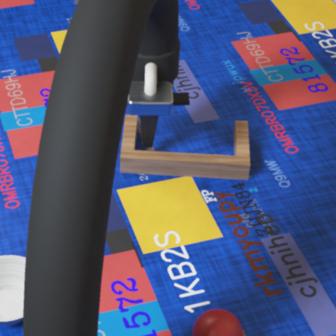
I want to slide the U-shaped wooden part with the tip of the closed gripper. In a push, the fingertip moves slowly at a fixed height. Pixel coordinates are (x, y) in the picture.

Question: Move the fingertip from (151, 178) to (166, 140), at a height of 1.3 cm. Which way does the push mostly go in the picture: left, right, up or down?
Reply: up

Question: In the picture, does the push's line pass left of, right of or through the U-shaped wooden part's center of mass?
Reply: Left of it

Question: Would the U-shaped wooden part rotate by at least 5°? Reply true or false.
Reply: true
